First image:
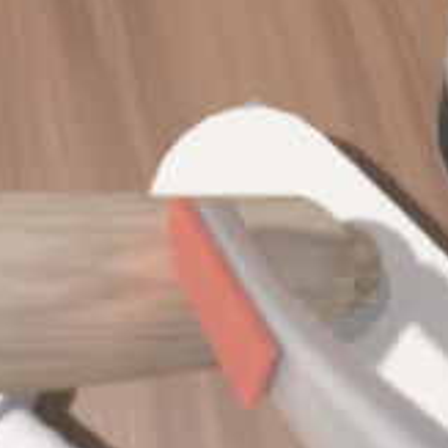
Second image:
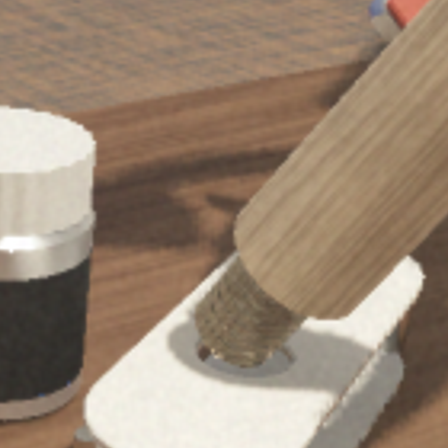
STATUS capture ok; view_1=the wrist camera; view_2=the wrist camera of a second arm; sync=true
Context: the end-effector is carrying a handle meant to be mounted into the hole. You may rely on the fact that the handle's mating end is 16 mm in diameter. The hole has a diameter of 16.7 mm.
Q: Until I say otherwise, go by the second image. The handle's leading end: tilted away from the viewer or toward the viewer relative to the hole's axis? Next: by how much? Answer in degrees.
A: away, 17.5°
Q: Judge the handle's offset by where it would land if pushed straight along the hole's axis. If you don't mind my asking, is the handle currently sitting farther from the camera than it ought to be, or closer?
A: closer
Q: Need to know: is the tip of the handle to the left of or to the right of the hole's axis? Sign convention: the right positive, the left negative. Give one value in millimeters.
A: -2.8
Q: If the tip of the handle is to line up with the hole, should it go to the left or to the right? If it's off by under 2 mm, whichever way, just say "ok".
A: right
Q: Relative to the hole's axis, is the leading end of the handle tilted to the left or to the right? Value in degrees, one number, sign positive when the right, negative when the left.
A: -26.3
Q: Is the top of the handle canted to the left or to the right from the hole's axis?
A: right
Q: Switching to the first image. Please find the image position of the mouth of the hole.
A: [340, 291]
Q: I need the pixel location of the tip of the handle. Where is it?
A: [344, 269]
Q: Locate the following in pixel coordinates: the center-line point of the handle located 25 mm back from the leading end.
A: [270, 276]
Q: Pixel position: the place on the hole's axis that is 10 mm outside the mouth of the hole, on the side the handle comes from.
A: [340, 277]
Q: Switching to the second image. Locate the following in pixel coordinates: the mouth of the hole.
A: [244, 352]
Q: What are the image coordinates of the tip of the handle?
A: [231, 332]
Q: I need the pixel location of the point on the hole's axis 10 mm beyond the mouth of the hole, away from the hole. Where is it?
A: [252, 301]
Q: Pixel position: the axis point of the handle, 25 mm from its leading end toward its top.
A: [313, 244]
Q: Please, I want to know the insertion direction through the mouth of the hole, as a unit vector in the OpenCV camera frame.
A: [-0.04, 0.85, 0.53]
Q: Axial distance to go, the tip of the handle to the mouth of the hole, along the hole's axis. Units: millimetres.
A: 3.9 mm
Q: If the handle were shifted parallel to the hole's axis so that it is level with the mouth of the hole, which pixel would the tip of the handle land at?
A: [228, 352]
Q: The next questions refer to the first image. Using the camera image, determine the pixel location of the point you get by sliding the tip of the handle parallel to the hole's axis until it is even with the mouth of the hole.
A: [344, 275]
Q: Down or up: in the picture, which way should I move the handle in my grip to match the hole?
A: down
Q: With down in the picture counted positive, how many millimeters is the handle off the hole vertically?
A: -2.7 mm
